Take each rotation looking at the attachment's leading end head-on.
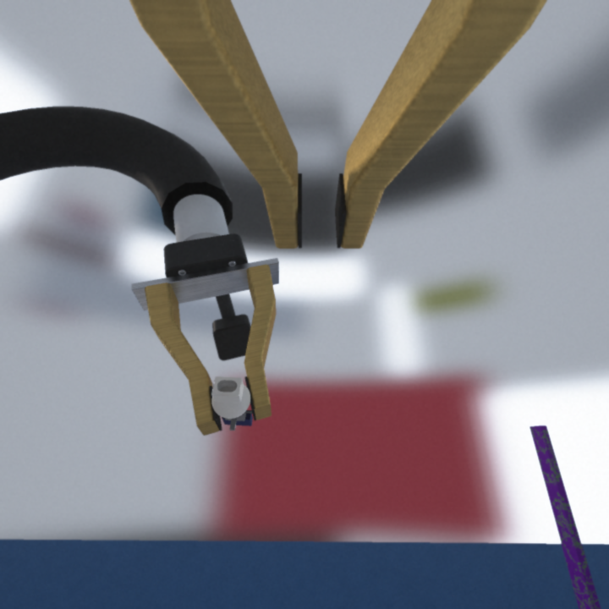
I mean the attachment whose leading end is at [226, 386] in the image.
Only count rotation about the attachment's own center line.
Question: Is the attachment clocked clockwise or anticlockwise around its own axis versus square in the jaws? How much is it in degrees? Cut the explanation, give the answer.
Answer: Clockwise, 19.9°
